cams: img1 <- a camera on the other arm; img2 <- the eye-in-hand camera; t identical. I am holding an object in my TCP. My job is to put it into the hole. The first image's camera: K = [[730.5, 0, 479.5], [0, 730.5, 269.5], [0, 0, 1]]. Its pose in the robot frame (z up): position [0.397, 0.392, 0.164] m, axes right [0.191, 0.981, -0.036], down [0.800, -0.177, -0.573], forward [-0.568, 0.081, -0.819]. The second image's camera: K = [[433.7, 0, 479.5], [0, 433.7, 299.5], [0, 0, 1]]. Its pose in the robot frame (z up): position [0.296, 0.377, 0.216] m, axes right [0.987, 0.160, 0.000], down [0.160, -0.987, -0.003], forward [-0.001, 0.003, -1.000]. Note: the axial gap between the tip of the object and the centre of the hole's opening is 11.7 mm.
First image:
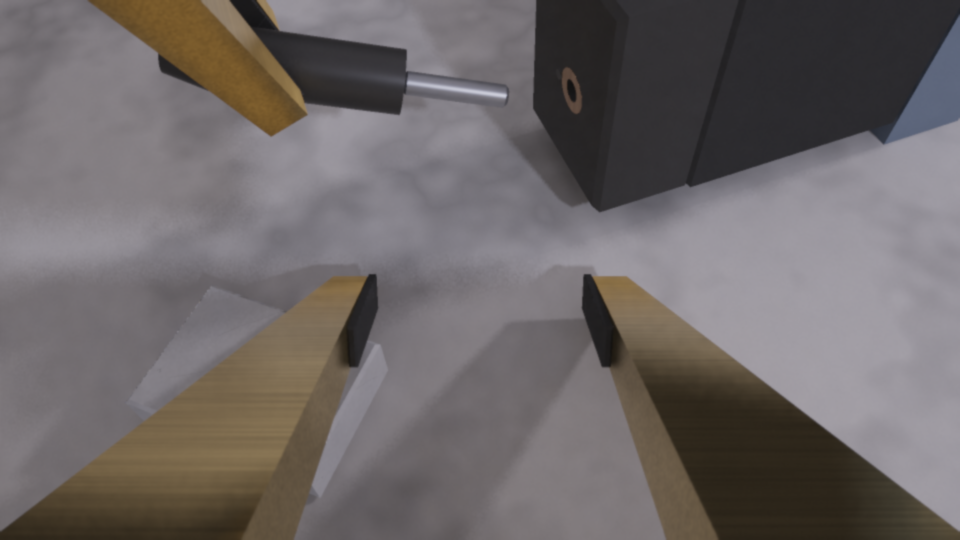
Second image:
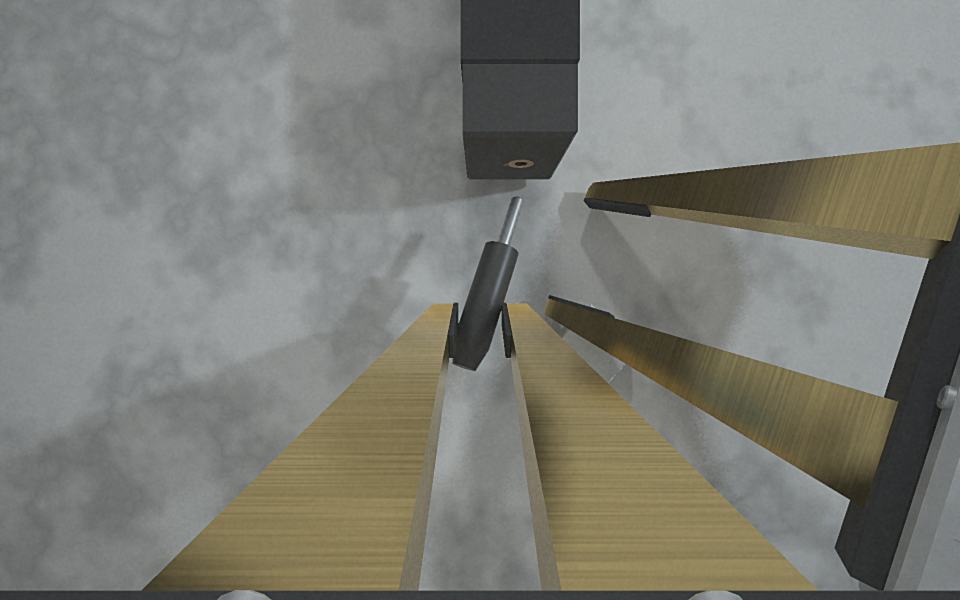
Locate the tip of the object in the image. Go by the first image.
x=507, y=96
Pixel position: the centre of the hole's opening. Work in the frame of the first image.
x=571, y=90
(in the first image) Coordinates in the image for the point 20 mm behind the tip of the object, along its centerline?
x=390, y=80
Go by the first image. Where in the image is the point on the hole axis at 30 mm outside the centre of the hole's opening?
x=409, y=137
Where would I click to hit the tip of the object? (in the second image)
x=518, y=198
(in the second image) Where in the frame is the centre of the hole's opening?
x=520, y=163
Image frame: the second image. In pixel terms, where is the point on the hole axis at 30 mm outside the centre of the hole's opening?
x=520, y=256
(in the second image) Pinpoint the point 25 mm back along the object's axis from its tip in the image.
x=495, y=270
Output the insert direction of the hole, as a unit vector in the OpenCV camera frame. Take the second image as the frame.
[0.00, -1.00, 0.00]
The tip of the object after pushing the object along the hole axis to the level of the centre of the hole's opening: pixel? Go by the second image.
x=518, y=161
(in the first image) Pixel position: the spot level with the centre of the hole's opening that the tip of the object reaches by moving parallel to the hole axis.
x=569, y=78
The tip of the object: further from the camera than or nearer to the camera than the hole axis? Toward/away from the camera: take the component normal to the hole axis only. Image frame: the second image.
Nearer
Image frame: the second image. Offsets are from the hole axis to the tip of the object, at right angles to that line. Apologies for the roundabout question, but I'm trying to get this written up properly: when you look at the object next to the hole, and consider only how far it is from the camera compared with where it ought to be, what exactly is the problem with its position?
It's too close to the camera
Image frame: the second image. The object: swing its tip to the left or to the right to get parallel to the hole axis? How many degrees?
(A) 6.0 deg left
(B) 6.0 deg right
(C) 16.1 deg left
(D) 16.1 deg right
C
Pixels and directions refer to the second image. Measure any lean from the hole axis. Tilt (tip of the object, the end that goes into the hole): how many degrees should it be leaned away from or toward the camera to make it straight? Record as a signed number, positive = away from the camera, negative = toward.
-16.1°
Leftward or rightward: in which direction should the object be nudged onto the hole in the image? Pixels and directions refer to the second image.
Rightward
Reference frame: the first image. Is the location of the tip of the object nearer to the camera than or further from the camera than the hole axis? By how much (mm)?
0.5 mm nearer
